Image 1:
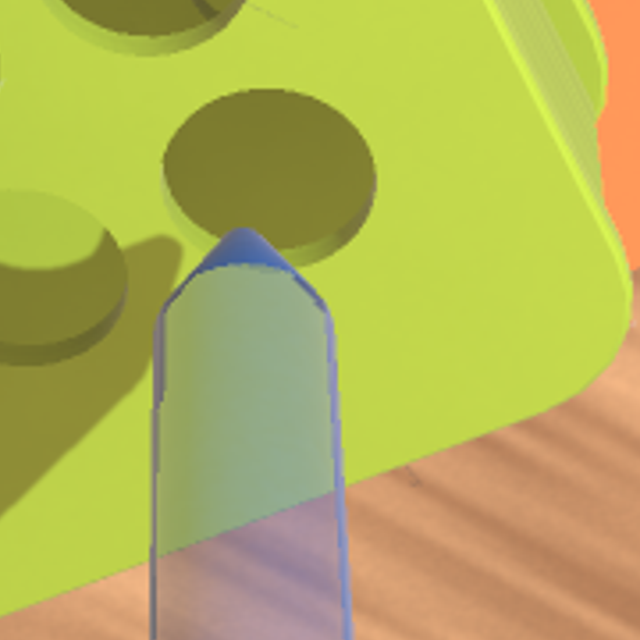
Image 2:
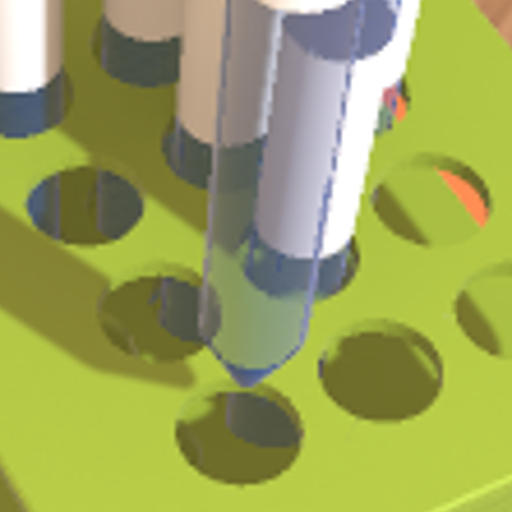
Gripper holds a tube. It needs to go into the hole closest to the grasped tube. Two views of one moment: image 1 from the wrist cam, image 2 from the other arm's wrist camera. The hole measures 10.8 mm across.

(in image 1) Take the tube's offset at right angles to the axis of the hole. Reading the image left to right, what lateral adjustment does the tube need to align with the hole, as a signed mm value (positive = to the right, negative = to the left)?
+1 mm
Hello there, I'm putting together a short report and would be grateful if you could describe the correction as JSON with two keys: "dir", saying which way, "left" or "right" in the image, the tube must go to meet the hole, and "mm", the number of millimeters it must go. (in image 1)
{"dir": "right", "mm": 1}
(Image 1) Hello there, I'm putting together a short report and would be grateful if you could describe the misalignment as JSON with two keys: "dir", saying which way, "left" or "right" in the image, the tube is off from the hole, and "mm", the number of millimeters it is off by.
{"dir": "left", "mm": 1}
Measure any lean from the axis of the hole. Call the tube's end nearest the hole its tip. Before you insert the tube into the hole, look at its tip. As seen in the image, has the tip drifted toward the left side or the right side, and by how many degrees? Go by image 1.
The left side, 3 degrees
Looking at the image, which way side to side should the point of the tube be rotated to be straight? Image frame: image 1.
Right
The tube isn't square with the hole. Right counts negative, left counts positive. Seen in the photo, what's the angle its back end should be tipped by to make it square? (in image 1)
3°
